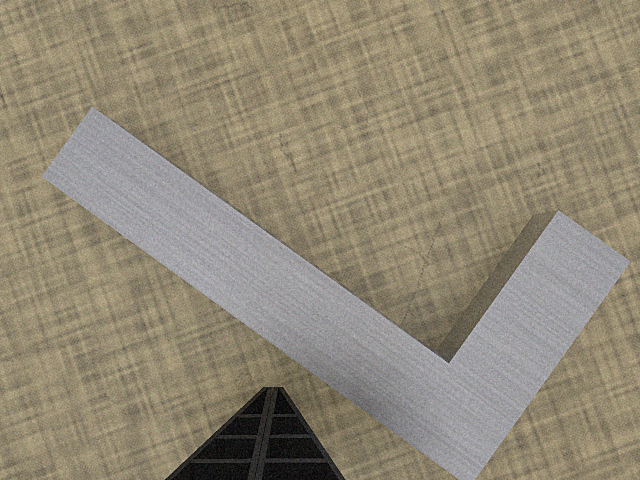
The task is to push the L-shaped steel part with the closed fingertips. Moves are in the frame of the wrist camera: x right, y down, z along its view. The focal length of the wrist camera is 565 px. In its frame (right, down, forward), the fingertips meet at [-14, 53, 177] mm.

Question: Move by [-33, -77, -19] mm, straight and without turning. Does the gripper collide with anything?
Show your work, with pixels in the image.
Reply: Path of the gripper's tip: [274, 408] to [151, 154]
Height above the table: 5 mm to 26 mm
After 22 mm, a finger hits the L-shaped steel part at [260, 334].
Answer: Yes.
